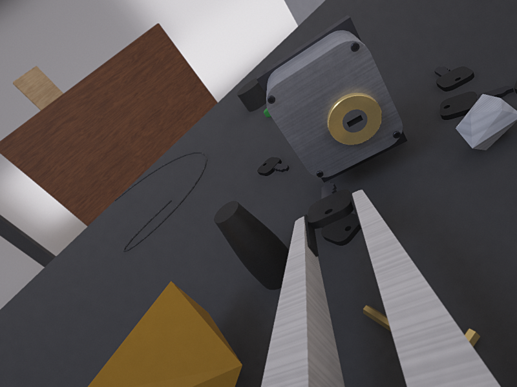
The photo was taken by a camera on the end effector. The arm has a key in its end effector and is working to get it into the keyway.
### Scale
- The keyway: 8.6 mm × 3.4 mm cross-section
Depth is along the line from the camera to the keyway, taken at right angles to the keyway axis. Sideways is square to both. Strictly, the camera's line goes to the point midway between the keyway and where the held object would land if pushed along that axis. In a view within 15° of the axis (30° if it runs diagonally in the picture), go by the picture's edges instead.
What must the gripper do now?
Tilt the key's rear end 3° right and 13° farther from the camera, pivoting on its tip. Shift the key 24 mm right and 18 mm closer to the camera. Then push it straight in.

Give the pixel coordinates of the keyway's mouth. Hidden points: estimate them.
(354, 121)

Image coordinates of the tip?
(329, 184)

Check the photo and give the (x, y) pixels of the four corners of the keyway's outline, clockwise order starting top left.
(346, 122), (360, 114), (363, 119), (349, 127)

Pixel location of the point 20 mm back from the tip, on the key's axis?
(329, 199)

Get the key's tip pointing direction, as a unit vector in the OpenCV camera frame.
[0.17, -0.40, 0.90]

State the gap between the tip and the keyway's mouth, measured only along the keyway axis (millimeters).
26

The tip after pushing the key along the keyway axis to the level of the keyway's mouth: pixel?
(323, 161)

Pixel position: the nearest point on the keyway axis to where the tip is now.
(364, 141)

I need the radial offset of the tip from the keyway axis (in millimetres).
30
